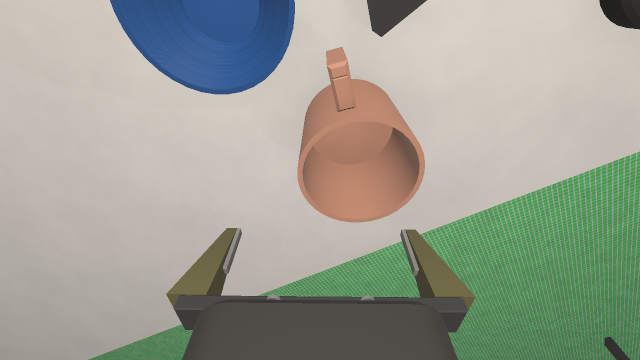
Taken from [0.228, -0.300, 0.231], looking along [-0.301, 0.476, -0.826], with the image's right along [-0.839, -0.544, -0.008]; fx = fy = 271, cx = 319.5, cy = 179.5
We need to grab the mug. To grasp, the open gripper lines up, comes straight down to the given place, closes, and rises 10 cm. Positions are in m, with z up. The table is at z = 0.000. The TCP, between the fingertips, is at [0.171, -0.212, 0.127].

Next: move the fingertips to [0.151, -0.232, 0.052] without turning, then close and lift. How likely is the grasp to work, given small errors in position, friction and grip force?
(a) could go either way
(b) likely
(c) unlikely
a

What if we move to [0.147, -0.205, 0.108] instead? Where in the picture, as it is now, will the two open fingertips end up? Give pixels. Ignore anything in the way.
[279, 231] and [414, 232]

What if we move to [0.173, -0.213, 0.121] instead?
[242, 219] and [397, 220]

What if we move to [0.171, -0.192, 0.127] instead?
[227, 251] and [376, 252]

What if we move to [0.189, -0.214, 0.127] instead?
[210, 214] and [376, 215]

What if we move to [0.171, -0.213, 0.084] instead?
[258, 183] and [386, 184]

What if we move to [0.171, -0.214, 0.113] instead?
[248, 211] and [396, 212]

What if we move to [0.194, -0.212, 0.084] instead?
[224, 167] and [357, 168]

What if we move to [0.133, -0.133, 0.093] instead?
[256, 276] and [359, 277]
